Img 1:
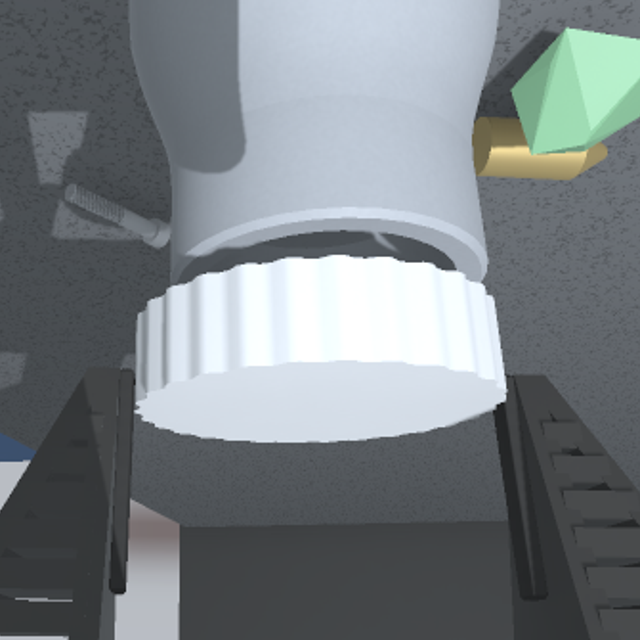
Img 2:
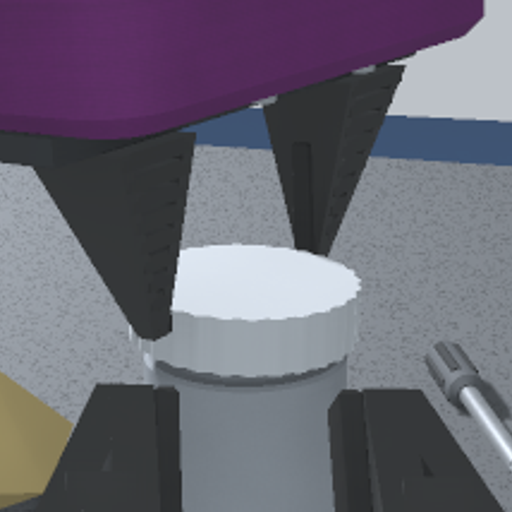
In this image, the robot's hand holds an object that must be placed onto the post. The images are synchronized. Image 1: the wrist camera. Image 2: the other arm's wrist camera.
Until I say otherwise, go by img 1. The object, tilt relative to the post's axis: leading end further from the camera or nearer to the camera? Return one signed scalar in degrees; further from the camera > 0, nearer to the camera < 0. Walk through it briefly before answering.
If it were straight, the object would be seen about 69° from end-on
It's seen about 71° from end-on
Its back end leans 71 - 69 = 2° further from the camera, so its leading end points nearer to the camera
So: -2
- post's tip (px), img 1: [324, 291]
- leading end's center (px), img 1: [309, 326]
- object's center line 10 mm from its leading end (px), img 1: [313, 395]
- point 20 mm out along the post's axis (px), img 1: [333, 428]
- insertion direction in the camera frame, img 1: [0.01, -0.93, 0.36]
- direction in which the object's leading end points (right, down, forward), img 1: [0.00, -0.95, 0.32]
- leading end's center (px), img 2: [242, 332]
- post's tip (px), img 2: [244, 350]
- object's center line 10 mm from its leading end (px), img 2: [243, 288]
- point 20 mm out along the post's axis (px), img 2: [243, 262]
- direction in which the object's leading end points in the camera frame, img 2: [0.03, 0.94, 0.34]
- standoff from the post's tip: 5.0 mm
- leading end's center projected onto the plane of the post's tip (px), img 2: [242, 354]
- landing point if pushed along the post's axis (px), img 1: [307, 294]
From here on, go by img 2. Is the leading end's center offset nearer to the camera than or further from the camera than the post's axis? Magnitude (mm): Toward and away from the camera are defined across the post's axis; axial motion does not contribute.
nearer, 2.4 mm
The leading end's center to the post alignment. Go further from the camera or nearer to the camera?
further
